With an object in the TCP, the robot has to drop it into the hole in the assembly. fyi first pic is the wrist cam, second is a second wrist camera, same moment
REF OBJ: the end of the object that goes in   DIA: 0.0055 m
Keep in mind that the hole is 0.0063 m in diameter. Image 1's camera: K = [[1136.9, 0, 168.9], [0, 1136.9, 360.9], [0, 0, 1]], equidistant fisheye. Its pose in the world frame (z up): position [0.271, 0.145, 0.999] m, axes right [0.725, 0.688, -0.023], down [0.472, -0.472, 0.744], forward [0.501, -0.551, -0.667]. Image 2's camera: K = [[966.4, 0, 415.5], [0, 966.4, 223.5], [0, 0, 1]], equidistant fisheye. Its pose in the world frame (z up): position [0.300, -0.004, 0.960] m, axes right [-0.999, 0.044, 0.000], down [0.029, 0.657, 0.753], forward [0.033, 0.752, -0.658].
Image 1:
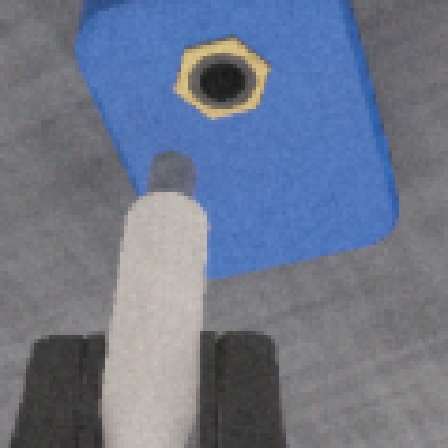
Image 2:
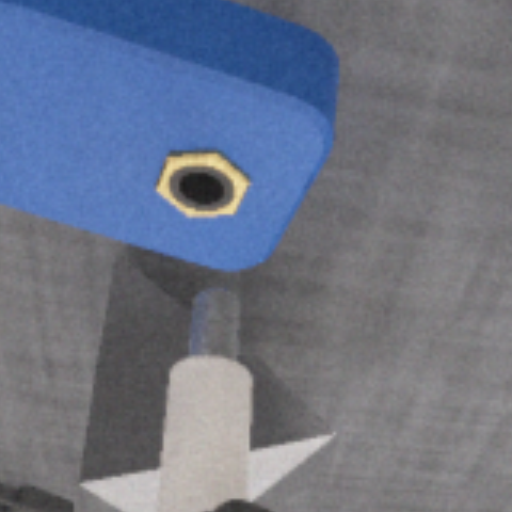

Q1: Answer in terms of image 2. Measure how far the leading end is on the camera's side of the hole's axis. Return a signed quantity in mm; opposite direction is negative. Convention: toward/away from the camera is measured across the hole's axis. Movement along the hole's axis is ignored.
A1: 4.6
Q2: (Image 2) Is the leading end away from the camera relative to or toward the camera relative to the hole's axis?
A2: toward
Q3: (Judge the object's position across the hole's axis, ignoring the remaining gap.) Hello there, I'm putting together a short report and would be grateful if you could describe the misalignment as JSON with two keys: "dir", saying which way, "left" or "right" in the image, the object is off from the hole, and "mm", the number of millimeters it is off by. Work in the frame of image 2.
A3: {"dir": "right", "mm": 4.4}
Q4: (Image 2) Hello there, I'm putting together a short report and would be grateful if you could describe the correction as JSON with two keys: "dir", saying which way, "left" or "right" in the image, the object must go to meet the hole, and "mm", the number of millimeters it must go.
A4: {"dir": "left", "mm": 4.4}
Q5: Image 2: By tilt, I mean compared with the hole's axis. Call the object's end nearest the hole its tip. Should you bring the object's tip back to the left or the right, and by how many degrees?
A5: The right, 3°
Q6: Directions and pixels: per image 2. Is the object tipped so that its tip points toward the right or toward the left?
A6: Its tip points toward the left.
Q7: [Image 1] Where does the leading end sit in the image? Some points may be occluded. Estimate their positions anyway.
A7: [172, 166]
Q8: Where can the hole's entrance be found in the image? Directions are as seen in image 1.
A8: [222, 81]
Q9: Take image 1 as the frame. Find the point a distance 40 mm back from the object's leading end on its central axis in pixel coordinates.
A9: [146, 423]
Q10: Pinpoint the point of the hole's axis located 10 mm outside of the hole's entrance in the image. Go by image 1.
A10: [223, 126]
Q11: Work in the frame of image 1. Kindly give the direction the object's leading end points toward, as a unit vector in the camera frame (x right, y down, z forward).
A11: [0.06, -0.71, 0.70]
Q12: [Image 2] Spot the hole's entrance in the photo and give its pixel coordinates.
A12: [201, 188]
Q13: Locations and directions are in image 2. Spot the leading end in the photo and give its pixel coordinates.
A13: [217, 298]
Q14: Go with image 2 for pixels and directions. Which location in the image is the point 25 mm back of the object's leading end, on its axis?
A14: [203, 494]
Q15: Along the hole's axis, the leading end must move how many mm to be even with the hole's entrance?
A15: 20.4 mm
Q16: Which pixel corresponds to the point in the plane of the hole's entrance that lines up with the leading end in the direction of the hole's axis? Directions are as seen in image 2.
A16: [238, 171]
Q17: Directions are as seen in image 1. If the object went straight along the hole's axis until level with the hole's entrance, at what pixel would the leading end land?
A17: [176, 70]
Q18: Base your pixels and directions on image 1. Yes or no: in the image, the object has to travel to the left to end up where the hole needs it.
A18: No
